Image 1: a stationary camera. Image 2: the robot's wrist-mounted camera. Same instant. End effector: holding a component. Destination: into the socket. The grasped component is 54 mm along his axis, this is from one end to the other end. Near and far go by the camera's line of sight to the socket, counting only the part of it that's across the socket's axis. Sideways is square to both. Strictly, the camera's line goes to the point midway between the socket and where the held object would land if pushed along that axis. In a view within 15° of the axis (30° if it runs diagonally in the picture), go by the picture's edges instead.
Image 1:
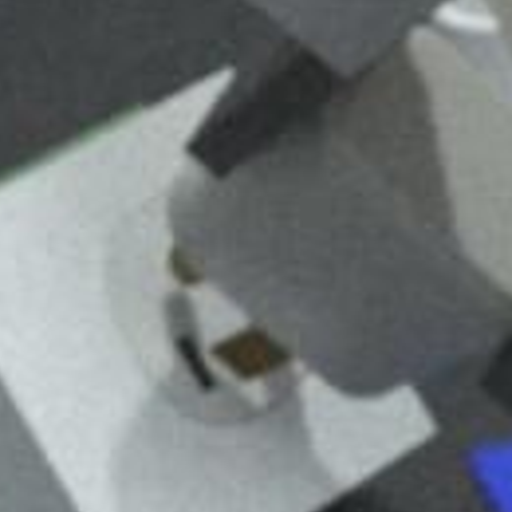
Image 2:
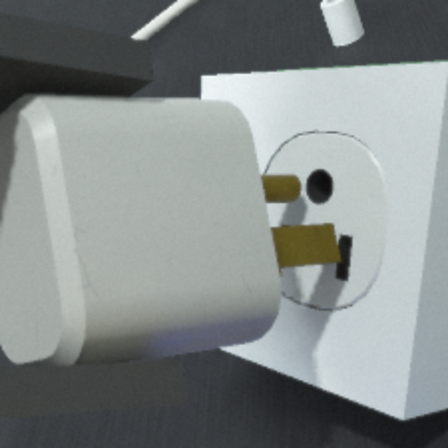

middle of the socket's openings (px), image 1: (211, 305)
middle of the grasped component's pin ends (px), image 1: (220, 301)
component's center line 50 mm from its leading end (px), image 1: (455, 178)
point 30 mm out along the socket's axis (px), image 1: (350, 240)
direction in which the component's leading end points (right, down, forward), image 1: [-0.71, 0.30, 0.63]
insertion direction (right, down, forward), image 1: [-0.72, 0.28, 0.64]
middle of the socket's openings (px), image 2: (316, 221)
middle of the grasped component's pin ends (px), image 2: (299, 221)
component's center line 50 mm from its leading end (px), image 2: (39, 239)
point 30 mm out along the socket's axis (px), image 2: (173, 236)
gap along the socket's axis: 3.0 mm
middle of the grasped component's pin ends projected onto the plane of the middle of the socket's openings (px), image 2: (312, 220)
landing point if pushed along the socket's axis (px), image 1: (206, 307)

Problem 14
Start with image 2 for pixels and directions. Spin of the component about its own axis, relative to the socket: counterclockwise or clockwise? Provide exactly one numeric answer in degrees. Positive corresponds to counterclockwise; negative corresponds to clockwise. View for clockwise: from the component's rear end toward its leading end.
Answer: 22

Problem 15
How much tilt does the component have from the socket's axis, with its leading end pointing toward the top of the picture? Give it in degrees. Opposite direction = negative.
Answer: -1

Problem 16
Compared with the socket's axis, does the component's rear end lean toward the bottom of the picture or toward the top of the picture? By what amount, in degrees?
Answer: up, 1°

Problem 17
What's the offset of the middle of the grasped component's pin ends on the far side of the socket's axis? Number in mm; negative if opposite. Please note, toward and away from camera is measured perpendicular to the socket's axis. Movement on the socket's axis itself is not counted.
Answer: 0.8

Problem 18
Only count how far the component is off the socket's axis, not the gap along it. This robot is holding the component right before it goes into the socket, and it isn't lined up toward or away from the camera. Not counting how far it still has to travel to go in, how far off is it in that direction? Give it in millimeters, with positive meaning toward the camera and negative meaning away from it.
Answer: -0.8 mm
